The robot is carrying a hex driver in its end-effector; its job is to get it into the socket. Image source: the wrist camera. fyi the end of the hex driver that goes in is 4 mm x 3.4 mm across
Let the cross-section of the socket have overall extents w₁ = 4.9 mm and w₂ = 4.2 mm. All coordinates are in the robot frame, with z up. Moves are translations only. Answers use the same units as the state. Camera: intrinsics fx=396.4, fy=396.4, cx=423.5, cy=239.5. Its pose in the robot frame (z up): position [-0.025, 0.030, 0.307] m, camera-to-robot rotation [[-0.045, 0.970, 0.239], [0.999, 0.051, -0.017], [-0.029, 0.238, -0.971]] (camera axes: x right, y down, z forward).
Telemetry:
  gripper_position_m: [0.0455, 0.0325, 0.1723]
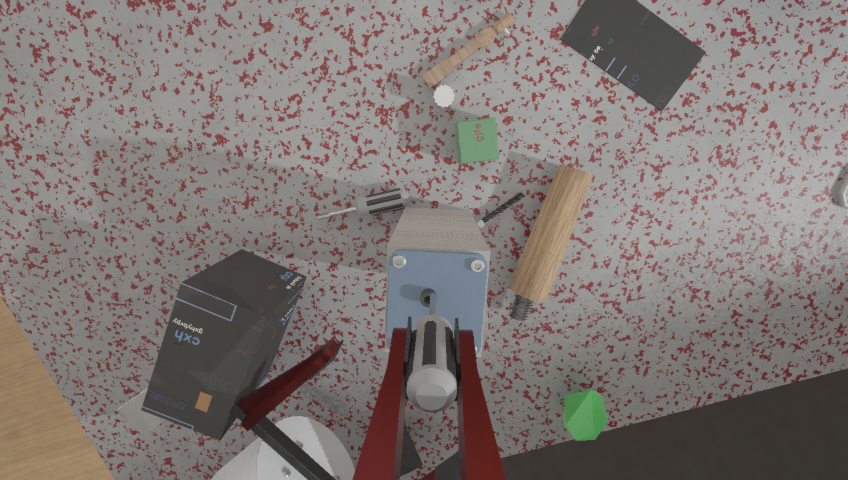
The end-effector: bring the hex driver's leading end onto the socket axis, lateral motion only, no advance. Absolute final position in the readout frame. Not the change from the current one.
[0.0516, 0.0301, 0.1723]
